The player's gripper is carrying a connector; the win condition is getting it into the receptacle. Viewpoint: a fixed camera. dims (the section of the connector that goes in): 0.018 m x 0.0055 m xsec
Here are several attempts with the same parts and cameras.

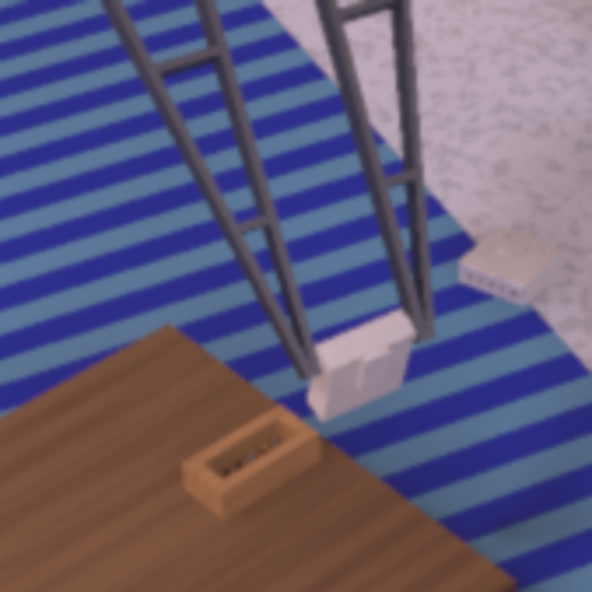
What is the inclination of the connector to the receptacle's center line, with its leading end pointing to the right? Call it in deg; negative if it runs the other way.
-9
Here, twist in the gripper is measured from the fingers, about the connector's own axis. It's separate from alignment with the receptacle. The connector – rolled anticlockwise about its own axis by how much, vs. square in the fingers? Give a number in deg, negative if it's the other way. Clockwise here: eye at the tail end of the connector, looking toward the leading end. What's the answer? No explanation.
11
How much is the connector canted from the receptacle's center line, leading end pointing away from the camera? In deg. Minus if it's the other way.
12
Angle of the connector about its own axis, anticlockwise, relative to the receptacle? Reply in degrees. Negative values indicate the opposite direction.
-8
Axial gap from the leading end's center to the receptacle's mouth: 1.9 mm

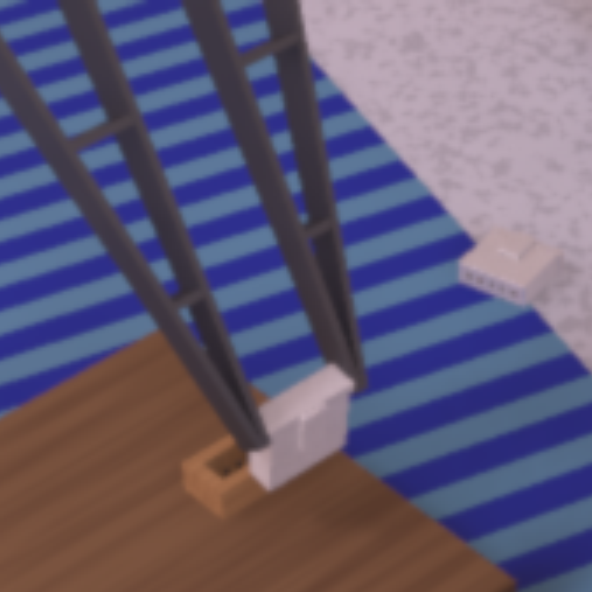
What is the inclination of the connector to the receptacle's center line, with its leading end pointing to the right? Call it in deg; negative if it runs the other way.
-4
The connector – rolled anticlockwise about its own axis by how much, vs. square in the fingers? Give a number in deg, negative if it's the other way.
0
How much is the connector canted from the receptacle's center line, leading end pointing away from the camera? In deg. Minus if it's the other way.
7
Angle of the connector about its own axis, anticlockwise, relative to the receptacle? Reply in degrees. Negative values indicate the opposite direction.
-1
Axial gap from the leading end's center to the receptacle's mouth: 4.9 mm

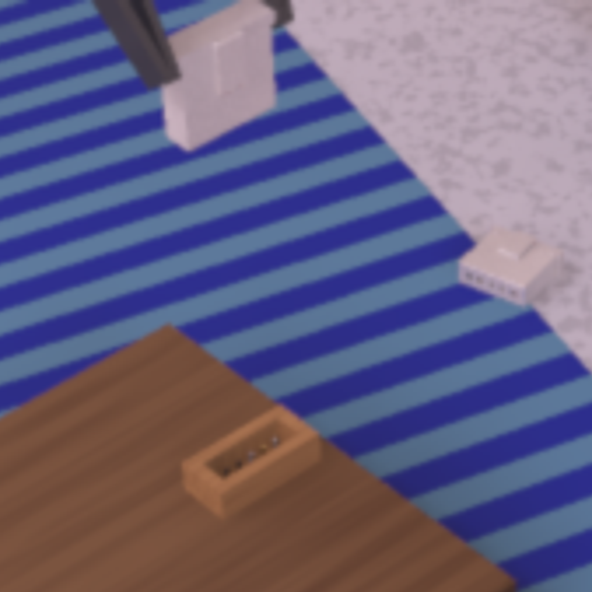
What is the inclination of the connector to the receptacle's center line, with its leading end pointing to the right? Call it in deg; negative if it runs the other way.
0
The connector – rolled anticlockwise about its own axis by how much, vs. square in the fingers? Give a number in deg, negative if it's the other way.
0
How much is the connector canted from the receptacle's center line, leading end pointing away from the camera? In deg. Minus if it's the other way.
0
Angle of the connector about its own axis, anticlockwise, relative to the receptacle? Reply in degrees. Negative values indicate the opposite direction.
0
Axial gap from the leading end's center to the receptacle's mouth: 68.4 mm

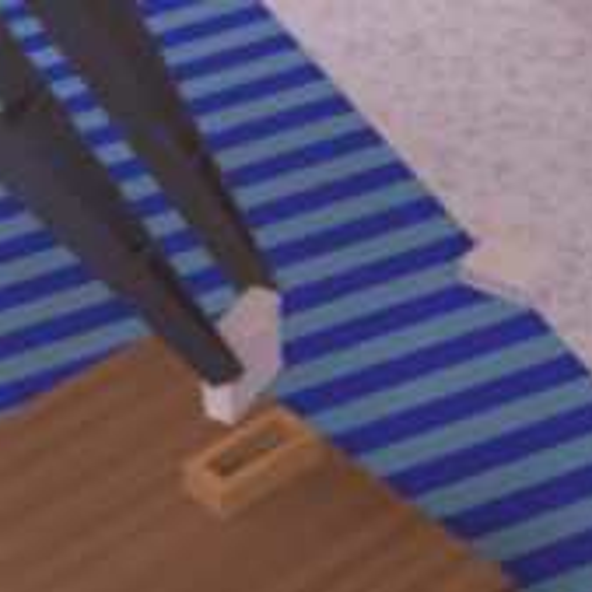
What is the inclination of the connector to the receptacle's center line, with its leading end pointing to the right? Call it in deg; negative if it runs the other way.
0
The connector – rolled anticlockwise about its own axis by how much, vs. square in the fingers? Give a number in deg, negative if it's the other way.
-14
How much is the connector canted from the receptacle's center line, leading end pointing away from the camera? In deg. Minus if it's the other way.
0
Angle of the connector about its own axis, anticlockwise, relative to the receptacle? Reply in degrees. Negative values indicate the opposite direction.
20
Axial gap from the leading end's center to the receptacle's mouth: 11.6 mm

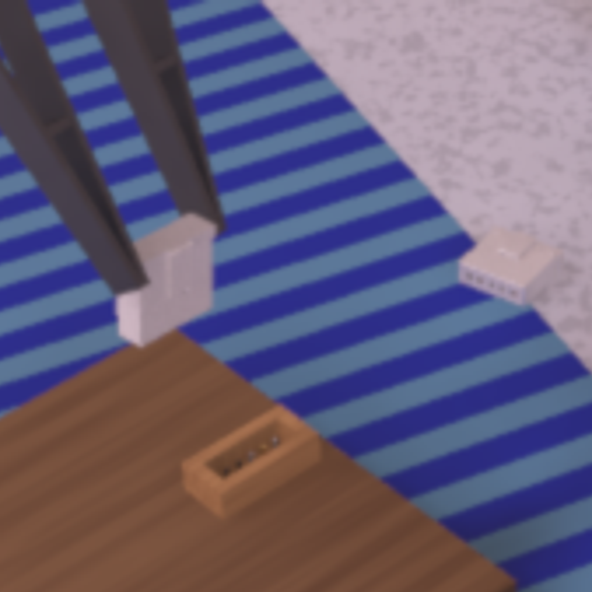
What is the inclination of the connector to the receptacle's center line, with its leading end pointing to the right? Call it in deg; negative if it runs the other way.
-5
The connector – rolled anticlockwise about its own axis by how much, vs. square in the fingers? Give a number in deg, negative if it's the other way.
-8
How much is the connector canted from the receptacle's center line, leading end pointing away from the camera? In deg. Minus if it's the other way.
-6
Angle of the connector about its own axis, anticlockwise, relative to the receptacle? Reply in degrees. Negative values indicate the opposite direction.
8
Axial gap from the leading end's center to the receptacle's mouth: 29.3 mm

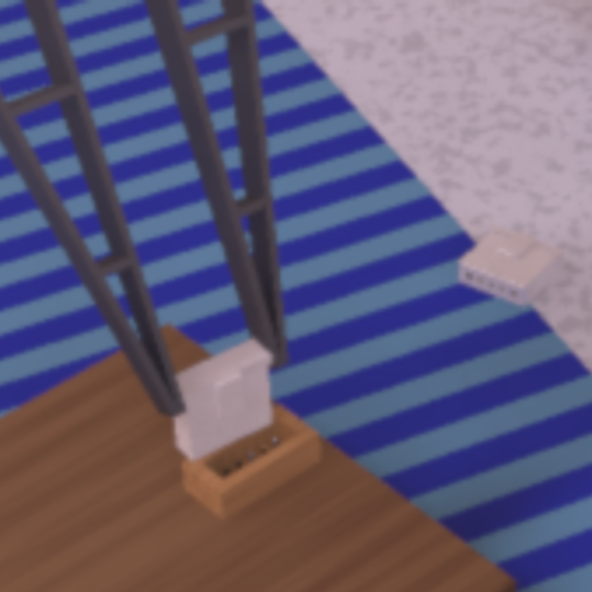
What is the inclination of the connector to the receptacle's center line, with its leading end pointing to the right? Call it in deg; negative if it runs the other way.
0
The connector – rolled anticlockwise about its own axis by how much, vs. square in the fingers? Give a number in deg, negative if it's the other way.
0
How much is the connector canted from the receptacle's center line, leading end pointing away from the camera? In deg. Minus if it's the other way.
0
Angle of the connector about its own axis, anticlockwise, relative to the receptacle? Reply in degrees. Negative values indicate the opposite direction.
-6
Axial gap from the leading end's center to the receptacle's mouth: 0.1 mm

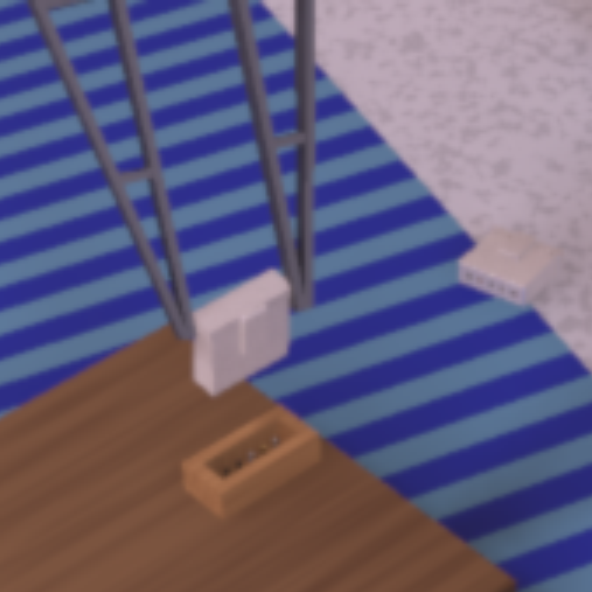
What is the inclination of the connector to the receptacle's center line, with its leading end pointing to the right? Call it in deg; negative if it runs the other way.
-4
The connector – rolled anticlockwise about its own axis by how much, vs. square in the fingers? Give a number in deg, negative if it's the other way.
22
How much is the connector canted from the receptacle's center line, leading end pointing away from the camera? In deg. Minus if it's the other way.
5
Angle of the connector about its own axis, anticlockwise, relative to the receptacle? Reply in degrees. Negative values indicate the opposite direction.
-1
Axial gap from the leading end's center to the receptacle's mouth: 11.6 mm

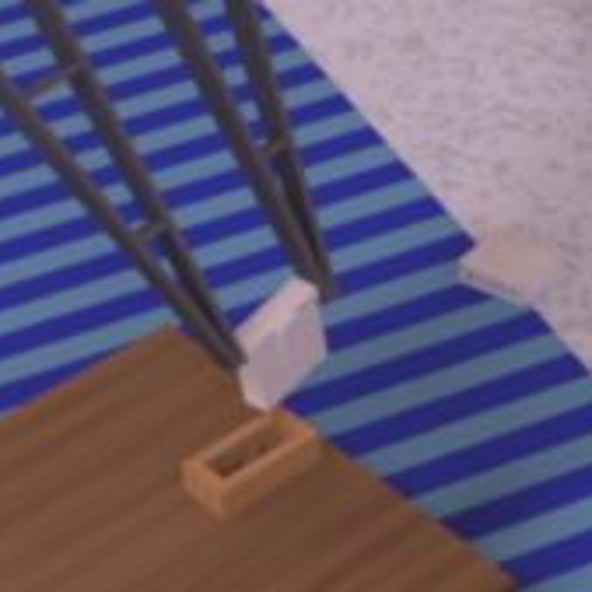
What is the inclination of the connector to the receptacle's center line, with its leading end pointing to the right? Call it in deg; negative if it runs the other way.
7
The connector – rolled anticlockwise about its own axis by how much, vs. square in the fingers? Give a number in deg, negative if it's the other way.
10
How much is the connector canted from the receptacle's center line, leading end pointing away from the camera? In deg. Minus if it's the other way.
2
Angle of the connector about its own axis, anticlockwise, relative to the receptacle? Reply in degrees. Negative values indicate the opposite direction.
10
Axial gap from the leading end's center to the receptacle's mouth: 4.3 mm
